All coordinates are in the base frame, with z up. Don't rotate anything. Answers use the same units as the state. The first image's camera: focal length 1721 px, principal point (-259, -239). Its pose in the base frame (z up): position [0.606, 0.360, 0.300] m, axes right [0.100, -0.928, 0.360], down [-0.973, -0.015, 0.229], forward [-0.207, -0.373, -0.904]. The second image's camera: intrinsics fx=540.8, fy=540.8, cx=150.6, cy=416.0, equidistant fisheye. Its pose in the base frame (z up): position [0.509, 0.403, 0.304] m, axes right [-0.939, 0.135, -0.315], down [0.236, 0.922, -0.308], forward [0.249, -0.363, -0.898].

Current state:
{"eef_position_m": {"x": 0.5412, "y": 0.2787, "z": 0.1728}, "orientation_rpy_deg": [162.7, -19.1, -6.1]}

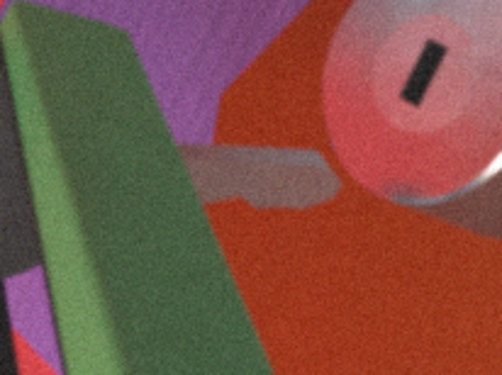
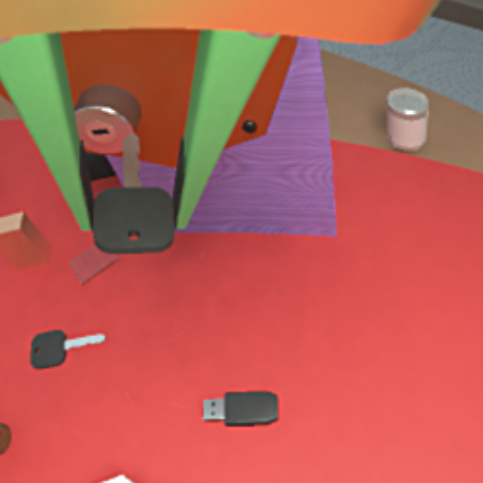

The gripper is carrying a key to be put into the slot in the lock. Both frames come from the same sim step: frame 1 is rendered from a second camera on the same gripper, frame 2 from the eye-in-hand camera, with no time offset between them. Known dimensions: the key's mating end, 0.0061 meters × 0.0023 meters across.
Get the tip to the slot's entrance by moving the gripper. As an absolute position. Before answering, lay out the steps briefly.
Now at {"x": 0.5412, "y": 0.2787, "z": 0.1728}
Move by {"x": 0.0115, "y": -0.0083, "z": 0.0008}
x: 0.5412 + 0.0115 = 0.5527
y: 0.2787 - 0.0083 = 0.2704
z: 0.1728 + 0.0008 = 0.1736
Answer: {"x": 0.5527, "y": 0.2704, "z": 0.1736}
